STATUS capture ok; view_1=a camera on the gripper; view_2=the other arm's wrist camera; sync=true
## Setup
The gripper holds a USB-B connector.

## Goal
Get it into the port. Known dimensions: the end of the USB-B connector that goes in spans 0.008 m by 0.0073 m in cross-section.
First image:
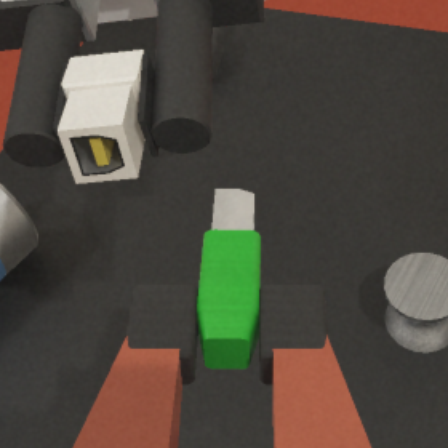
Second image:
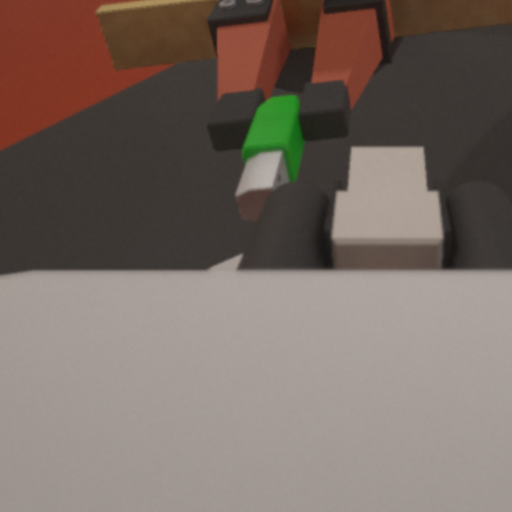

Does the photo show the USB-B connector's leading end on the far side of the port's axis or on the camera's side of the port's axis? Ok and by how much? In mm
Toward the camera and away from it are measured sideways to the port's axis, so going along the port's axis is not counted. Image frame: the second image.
14.4 mm to the far side
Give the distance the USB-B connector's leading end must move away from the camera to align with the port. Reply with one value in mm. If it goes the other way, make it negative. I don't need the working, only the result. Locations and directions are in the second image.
-14.4
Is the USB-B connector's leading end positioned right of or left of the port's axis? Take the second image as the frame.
Left
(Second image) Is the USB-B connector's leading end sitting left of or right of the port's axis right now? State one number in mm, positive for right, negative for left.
-22.8
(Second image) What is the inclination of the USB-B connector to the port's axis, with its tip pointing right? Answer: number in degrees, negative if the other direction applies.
-1
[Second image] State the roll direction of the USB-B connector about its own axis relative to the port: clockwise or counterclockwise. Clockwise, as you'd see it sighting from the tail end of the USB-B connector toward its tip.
Clockwise
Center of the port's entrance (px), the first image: (98, 155)
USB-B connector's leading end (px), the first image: (235, 203)
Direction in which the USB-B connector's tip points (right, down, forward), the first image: [0.02, -0.64, 0.77]
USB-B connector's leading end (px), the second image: (257, 206)
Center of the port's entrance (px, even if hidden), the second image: (387, 178)
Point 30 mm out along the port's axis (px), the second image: (387, 91)
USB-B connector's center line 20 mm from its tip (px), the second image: (275, 145)
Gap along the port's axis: 5.4 mm
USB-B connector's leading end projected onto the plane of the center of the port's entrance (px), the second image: (251, 225)
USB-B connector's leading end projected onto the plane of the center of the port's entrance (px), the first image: (236, 185)
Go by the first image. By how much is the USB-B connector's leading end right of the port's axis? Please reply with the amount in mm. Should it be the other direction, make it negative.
26.8
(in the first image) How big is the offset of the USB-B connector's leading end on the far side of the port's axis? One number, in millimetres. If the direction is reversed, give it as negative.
2.8
